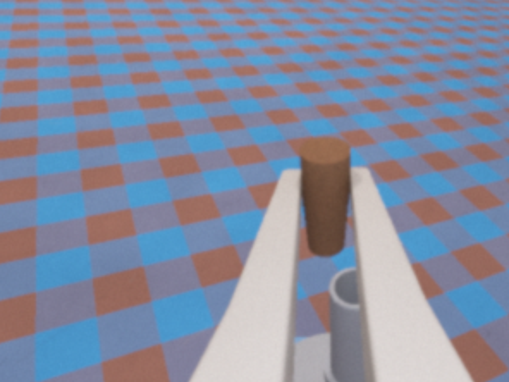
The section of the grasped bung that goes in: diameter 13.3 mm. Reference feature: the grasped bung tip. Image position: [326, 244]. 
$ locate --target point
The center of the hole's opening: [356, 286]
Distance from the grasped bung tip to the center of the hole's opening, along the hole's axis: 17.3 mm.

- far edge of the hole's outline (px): [355, 270]
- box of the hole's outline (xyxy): [334, 270, 378, 304]
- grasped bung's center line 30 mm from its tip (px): [325, 155]
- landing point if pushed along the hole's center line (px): [327, 289]
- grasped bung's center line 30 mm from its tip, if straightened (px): [324, 155]
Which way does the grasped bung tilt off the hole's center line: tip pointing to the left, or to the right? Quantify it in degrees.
0°
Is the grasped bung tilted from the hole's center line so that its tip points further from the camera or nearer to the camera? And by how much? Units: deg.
0°
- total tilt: 0°
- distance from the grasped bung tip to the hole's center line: 9 mm
